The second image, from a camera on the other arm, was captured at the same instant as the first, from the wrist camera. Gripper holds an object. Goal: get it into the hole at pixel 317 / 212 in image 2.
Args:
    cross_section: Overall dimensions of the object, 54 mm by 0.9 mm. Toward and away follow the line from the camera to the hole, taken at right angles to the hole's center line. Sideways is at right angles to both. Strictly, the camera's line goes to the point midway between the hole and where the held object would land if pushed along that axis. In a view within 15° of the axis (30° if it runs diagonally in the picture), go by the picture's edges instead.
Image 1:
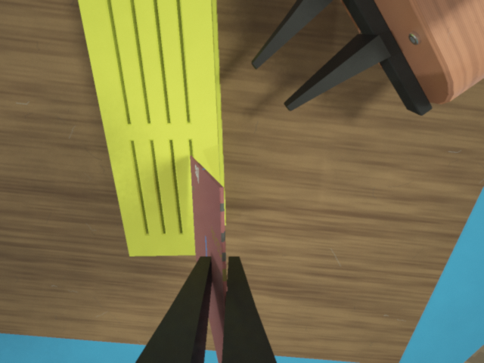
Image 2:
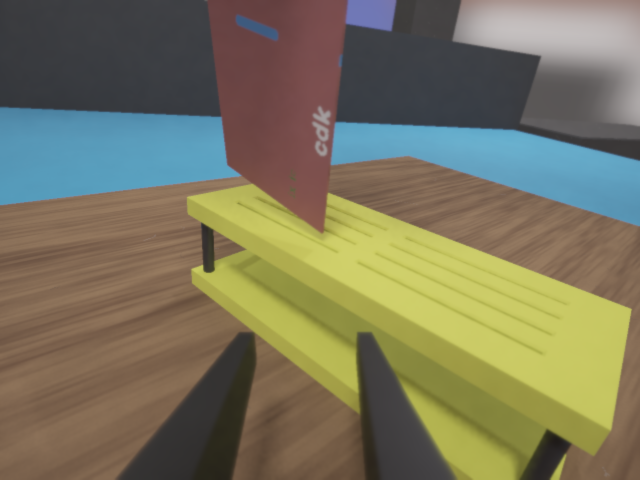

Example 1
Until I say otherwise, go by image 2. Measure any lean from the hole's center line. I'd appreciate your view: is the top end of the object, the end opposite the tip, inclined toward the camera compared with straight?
Yes
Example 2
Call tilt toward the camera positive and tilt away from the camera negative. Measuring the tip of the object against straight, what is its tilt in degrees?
-17°
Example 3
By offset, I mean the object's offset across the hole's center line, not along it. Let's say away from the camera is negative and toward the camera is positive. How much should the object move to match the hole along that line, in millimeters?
-10 mm
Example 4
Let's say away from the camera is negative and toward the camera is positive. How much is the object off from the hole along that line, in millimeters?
+10 mm
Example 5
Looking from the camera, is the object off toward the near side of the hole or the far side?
Near side
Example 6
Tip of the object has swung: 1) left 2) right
2
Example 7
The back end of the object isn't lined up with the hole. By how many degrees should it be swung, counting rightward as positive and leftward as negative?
+2°
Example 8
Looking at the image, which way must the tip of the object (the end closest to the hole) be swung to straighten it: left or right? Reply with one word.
left
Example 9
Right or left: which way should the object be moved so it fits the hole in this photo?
right
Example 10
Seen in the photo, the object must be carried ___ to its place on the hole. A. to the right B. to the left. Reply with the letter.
A
